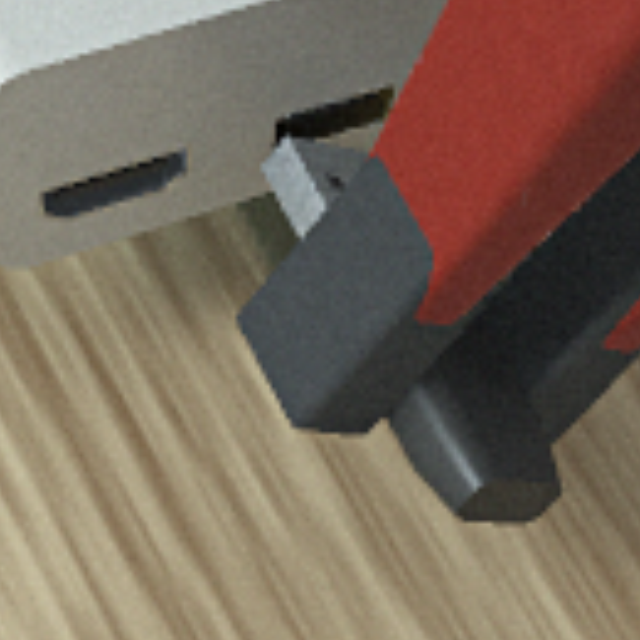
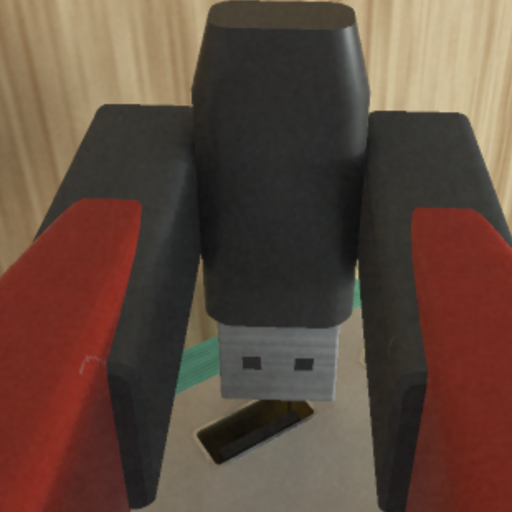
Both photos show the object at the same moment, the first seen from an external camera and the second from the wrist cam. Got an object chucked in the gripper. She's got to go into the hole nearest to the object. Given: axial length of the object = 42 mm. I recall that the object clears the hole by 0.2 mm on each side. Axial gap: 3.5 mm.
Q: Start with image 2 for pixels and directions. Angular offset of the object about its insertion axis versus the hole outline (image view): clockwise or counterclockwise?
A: clockwise

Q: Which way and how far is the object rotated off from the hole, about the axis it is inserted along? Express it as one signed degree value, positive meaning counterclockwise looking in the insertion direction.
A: -35°

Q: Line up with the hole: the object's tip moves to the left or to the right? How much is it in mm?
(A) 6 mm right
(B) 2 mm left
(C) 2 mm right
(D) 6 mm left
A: B

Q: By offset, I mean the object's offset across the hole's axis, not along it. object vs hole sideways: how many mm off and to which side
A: 2 mm, right

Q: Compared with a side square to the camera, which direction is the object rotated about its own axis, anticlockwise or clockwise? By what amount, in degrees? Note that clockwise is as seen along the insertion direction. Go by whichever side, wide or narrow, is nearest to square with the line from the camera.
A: Clockwise, 1°

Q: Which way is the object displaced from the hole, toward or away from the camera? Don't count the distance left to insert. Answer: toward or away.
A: away

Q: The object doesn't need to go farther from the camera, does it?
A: No, it doesn't.
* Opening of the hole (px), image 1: (333, 119)
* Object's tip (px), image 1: (317, 159)
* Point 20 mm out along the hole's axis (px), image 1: (422, 275)
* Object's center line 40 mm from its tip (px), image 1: (500, 485)
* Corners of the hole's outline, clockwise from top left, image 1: (275, 120), (394, 84), (390, 117), (273, 154)
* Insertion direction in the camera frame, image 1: [-0.42, -0.80, 0.43]
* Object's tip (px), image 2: (278, 385)
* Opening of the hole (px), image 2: (256, 423)
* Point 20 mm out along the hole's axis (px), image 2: (254, 282)
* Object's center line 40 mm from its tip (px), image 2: (281, 38)
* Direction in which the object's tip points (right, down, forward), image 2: [-0.01, 0.83, 0.55]
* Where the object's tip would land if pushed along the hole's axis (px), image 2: (278, 406)
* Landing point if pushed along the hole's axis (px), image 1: (302, 132)

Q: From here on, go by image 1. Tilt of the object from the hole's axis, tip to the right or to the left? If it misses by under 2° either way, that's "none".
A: none
